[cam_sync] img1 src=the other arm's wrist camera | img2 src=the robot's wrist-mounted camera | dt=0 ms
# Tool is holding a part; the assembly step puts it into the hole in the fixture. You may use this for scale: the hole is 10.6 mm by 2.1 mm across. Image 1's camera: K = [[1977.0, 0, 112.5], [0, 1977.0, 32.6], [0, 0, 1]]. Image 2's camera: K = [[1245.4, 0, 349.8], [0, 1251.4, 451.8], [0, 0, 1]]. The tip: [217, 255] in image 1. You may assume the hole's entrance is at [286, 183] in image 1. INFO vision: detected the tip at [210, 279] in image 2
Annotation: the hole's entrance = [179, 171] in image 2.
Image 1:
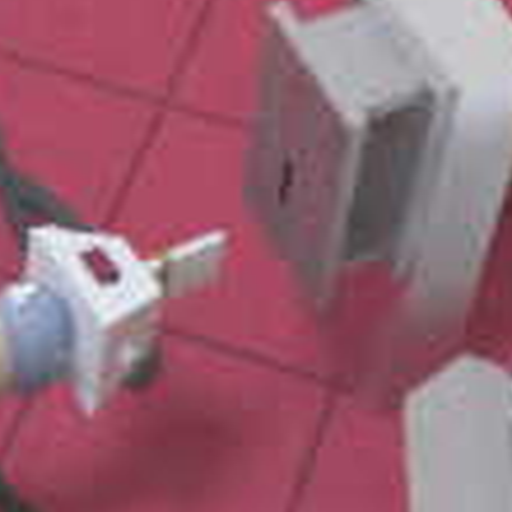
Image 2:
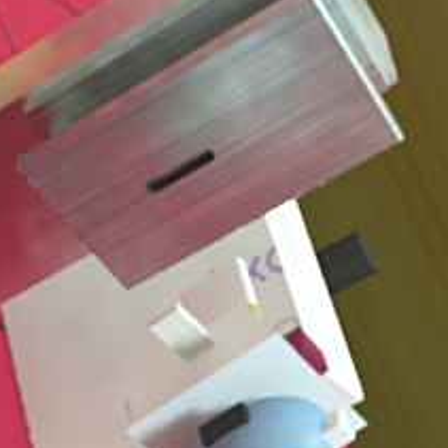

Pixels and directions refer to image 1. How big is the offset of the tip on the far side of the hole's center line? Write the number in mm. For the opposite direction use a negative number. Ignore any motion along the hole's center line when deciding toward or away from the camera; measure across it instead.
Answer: -3.3

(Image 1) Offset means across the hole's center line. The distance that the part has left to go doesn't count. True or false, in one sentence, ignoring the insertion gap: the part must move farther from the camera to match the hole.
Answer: True, it must move farther from the camera.

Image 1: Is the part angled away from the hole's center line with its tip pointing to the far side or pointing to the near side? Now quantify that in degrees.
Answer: 8° to the far side

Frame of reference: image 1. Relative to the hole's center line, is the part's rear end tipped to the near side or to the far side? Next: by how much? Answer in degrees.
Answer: 8° to the near side

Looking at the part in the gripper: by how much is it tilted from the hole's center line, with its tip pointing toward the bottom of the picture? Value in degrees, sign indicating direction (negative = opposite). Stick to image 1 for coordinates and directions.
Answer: -3
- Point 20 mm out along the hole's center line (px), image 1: [166, 227]
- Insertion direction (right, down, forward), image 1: [0.91, -0.29, 0.31]
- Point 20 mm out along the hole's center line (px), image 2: [182, 261]
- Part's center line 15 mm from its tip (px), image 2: [231, 359]
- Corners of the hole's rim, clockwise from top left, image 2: [142, 184], [208, 146], [217, 158], [152, 195]
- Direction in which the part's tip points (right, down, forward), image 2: [-0.24, -0.72, 0.64]
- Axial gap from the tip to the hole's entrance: 15.2 mm
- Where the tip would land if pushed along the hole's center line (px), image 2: [206, 211]
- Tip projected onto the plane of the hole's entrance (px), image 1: [308, 221]
